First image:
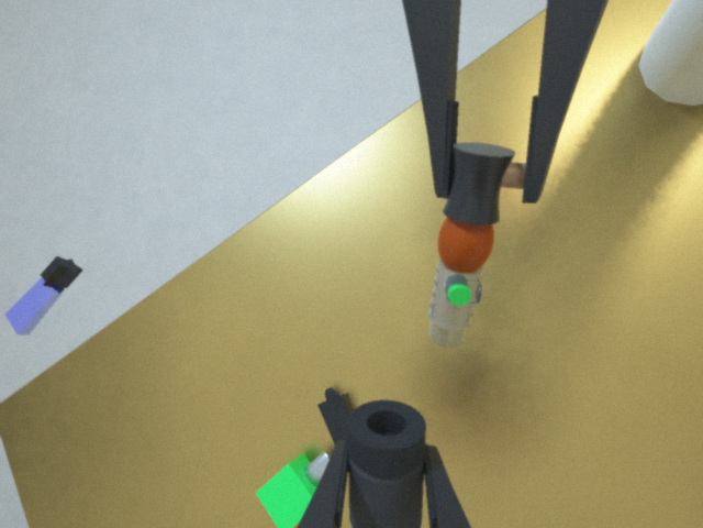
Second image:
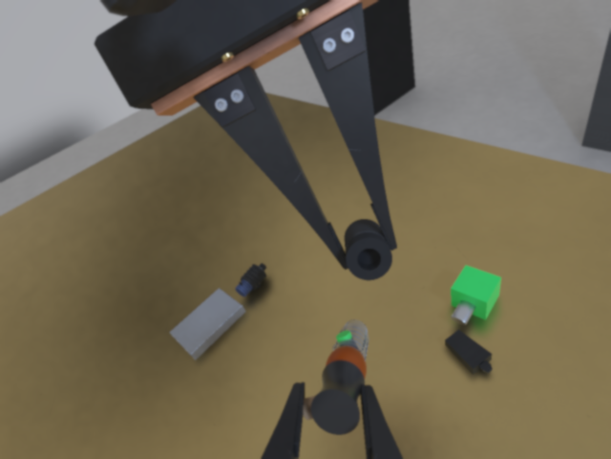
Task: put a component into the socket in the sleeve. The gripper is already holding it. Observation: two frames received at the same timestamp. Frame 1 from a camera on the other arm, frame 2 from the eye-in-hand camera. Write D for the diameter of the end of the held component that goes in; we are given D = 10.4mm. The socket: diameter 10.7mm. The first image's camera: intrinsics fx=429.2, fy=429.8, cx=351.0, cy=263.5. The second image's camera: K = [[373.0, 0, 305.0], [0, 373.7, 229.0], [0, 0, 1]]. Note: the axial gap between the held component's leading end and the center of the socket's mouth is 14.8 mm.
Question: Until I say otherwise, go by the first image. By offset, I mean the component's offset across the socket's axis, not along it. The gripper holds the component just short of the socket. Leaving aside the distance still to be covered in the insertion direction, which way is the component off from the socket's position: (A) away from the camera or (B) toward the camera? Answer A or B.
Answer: A
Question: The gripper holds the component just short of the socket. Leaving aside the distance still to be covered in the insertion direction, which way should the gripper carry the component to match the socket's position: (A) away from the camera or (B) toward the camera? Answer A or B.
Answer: B
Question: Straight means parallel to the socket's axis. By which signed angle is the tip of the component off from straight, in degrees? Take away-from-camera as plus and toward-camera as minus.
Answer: +11°
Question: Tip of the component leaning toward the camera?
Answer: No
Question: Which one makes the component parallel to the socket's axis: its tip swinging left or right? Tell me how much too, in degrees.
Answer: 6° right
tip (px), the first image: [445, 337]
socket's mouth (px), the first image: [386, 422]
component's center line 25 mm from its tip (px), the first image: [460, 264]
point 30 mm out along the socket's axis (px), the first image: [388, 318]
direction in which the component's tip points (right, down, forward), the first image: [-0.06, 0.88, 0.46]
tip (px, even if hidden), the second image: [355, 330]
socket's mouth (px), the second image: [369, 259]
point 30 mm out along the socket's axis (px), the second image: [376, 289]
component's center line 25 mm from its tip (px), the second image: [348, 358]
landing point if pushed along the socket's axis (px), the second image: [353, 313]
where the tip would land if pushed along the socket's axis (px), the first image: [443, 380]
